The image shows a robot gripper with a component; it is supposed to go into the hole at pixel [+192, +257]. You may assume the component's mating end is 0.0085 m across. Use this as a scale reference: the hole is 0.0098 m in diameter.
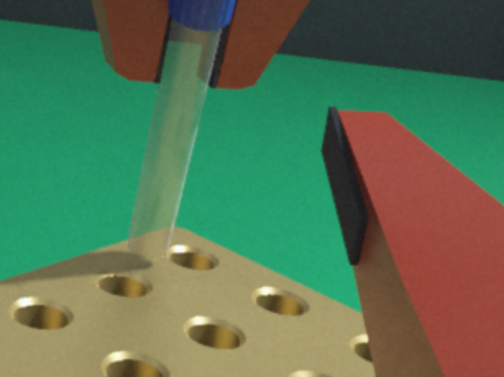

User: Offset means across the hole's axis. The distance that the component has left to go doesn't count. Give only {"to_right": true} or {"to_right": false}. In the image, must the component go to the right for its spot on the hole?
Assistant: {"to_right": true}
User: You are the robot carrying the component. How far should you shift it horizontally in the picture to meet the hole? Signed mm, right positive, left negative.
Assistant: +10 mm
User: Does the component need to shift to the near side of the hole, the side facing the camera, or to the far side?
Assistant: far
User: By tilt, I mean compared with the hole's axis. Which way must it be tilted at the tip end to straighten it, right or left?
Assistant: right
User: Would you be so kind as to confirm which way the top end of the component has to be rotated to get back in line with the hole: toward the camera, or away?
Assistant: Away
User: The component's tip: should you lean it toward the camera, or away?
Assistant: toward
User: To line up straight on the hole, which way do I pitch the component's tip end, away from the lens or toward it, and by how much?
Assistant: Toward the lens, 23°
